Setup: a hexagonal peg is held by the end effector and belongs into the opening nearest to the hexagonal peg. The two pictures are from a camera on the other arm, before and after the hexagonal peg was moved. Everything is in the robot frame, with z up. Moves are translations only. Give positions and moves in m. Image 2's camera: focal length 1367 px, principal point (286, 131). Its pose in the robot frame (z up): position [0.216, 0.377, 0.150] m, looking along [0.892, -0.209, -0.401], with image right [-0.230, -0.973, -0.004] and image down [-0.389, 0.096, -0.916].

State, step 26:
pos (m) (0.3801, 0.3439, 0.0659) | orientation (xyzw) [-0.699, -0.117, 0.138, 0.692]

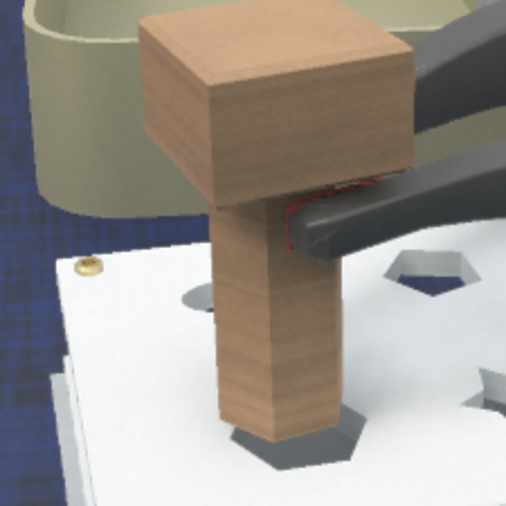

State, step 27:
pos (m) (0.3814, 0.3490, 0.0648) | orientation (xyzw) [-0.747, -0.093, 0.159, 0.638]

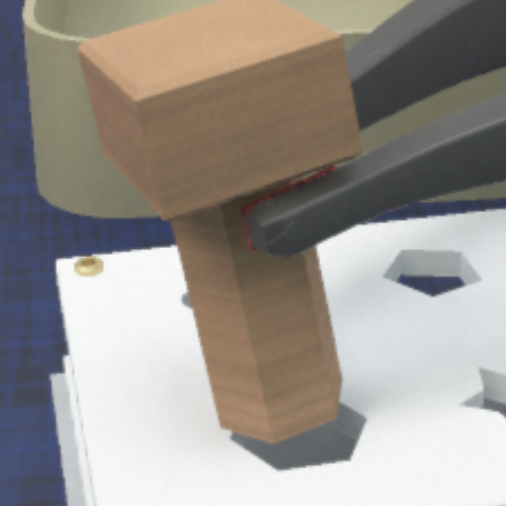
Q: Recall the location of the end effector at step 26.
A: (0.3801, 0.3439, 0.0659)
